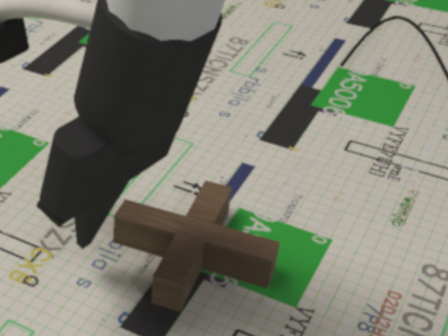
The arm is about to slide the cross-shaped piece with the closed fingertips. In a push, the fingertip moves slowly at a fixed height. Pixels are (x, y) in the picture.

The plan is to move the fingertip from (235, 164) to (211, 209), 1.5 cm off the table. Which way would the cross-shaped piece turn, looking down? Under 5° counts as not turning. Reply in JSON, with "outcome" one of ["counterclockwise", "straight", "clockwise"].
{"outcome": "straight"}
